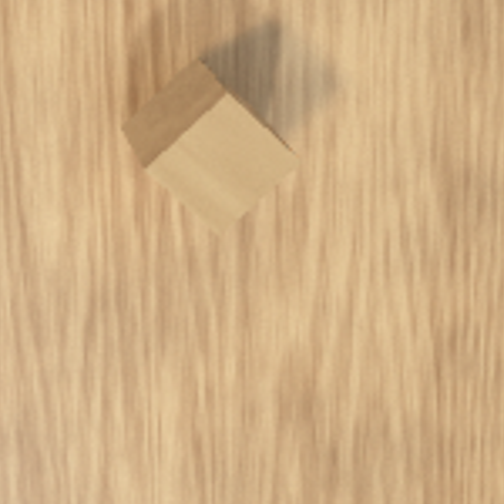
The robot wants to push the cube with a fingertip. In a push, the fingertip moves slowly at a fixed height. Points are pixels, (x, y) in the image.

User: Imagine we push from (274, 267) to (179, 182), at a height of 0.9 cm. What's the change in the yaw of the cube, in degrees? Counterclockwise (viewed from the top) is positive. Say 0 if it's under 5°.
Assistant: -37
